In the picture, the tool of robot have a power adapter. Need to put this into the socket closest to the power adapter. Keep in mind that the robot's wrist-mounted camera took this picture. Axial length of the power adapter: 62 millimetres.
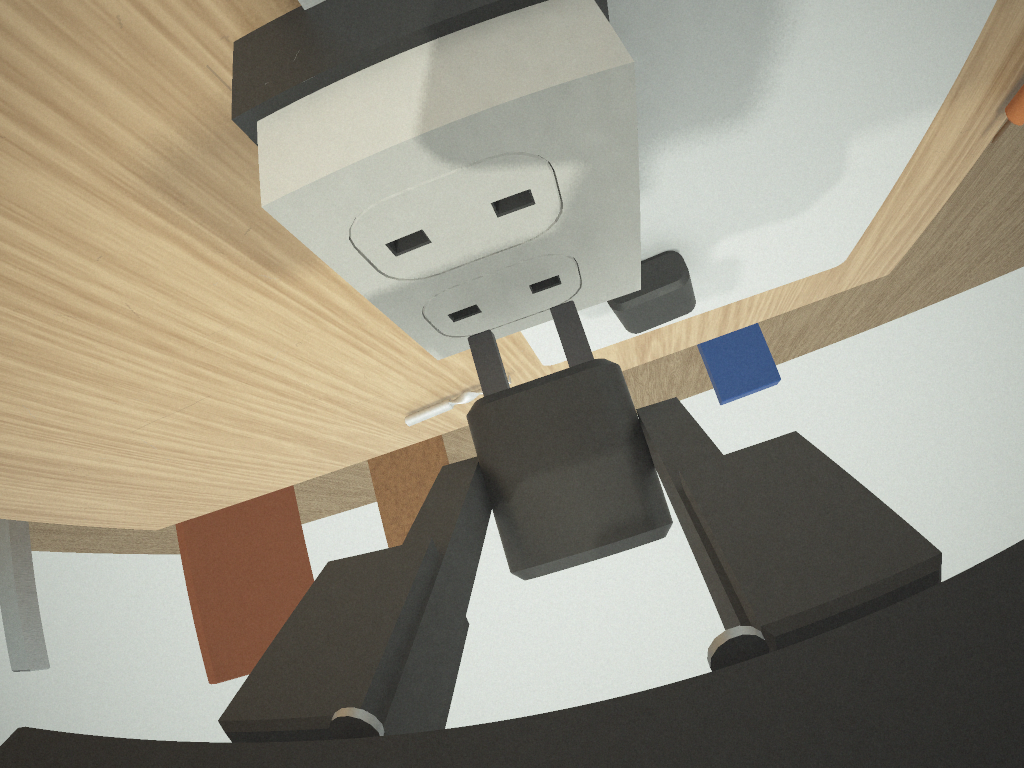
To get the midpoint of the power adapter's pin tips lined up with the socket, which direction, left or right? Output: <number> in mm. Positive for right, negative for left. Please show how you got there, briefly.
Leading end at (521, 320), socket at (504, 299)
Gap along the axis ≈ 6.6 mm
Pushed straight in, it lands at (513, 298)
Its miss has a component of 8.8 px right
Scale that way ≈ 3.9 px/mm
Offset = 8.8 / 3.9 = 2.3 mm
Answer: -2.3
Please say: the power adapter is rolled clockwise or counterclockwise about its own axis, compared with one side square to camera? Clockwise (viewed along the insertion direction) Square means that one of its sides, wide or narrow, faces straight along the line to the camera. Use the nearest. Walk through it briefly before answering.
Across its leading end, its midline runs from (469, 338) to (573, 302)
Square to the camera, that would run from (467, 337) to (574, 303)
So it's rolled about 4° counterclockwise
Answer: counterclockwise
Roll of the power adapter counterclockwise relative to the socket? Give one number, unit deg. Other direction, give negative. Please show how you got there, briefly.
Across its leading end, its midline runs from (469, 338) to (573, 302)
Matched to the socket, that would run from (469, 338) to (573, 302)
So it's rolled about 0°
Answer: 0
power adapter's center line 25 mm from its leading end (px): (550, 412)
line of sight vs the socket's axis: 65 degrees
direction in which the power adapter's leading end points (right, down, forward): [-0.28, -0.92, 0.29]
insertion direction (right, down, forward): [-0.28, -0.92, 0.29]
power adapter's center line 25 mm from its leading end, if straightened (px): (550, 412)
